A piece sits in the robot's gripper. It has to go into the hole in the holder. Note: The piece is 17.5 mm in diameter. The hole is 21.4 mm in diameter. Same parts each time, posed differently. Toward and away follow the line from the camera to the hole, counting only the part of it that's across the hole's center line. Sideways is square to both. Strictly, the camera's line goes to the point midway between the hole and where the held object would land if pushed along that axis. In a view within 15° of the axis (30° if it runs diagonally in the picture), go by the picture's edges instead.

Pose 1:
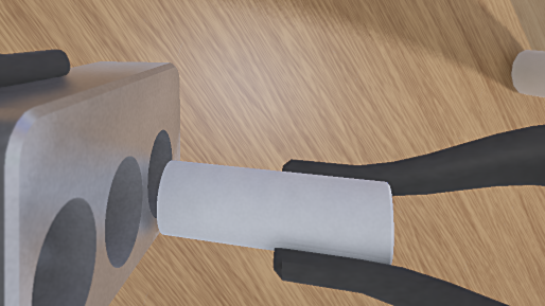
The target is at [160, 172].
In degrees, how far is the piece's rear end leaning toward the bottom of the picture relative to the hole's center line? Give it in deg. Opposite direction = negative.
2.0

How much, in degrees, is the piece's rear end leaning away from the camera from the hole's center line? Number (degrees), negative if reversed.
-1.8

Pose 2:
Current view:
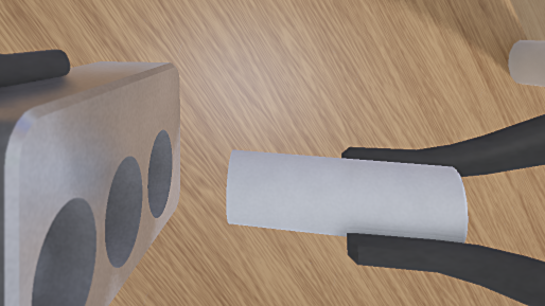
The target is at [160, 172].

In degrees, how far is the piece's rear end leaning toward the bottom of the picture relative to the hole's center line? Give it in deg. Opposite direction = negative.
1.0

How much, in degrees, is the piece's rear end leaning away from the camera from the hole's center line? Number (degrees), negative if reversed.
1.1

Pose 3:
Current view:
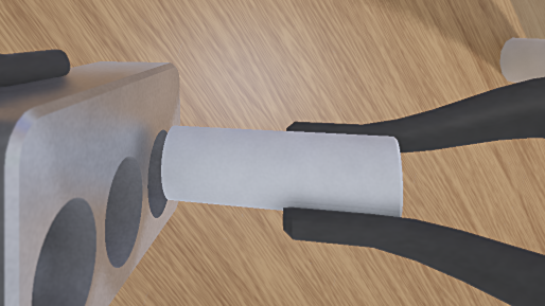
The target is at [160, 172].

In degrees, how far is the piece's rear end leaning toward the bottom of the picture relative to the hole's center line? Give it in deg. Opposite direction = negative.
0.3

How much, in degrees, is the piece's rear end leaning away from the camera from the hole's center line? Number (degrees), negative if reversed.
-2.1

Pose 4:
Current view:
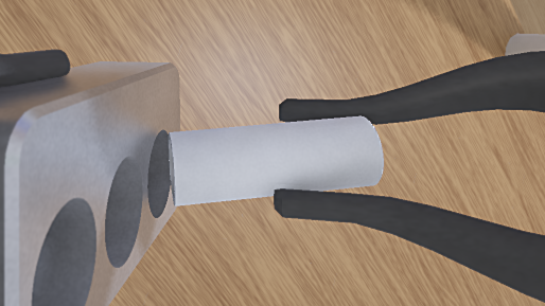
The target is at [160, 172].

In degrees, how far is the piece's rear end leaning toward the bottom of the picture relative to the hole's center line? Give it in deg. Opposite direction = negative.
-9.0

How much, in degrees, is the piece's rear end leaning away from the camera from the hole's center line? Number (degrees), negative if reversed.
18.8

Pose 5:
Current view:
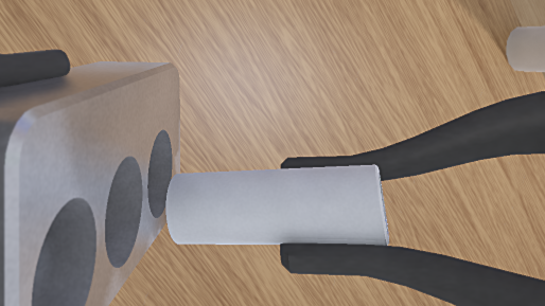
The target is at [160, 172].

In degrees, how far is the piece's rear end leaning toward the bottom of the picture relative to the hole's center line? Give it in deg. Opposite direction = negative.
-5.6

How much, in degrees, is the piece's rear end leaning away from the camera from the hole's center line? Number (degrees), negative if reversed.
-8.6

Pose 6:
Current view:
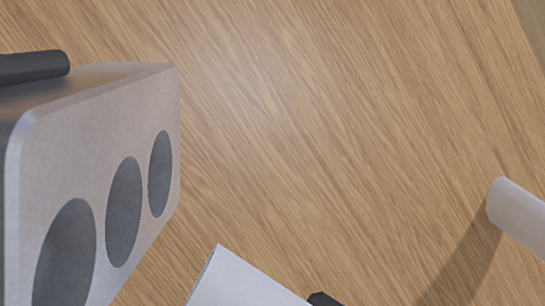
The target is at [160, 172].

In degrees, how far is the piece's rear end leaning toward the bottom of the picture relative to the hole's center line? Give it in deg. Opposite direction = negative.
26.4

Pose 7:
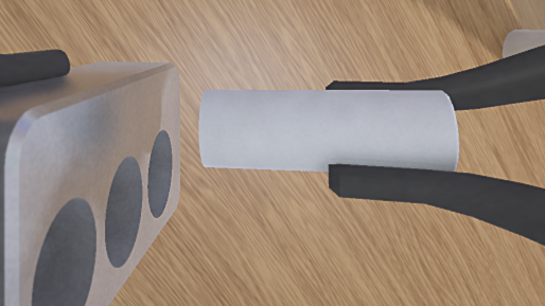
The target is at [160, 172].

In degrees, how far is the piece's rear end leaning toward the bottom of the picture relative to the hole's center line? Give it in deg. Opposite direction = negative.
-1.6

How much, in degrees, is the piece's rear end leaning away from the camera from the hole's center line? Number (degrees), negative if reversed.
1.1

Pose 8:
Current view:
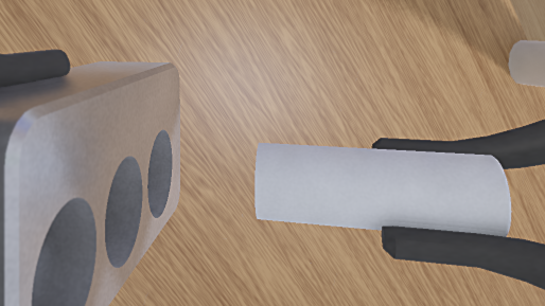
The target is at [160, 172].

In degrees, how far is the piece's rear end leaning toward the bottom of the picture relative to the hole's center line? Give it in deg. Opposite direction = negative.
0.0

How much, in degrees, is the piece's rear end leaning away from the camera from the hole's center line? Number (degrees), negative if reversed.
0.0
